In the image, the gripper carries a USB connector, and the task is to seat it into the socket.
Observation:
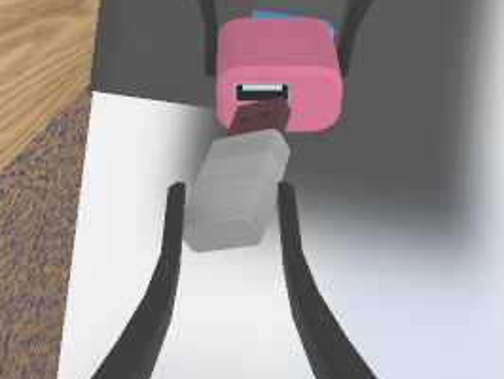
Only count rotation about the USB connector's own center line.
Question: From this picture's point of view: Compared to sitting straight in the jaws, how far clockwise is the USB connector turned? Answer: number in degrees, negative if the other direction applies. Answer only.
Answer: -28
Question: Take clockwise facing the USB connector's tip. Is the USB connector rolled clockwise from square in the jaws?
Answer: Yes
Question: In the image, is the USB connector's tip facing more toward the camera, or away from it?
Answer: Away
